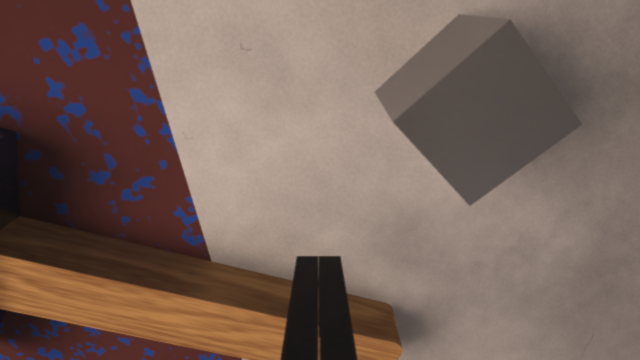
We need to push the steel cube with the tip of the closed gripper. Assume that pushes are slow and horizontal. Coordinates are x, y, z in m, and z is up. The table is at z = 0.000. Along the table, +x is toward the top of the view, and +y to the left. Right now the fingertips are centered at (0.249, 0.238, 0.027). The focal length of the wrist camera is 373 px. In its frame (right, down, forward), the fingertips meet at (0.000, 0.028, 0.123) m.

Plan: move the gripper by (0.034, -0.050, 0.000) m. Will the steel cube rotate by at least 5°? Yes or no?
Yes

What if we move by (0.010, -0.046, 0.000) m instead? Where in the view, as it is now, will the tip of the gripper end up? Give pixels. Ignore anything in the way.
(463, 240)

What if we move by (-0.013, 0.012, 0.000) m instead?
(284, 297)

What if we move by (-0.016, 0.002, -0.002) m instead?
(313, 297)

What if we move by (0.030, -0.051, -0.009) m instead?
(481, 172)

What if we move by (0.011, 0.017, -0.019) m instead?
(272, 210)

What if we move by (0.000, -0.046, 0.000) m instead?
(459, 266)

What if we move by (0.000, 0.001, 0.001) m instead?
(314, 267)
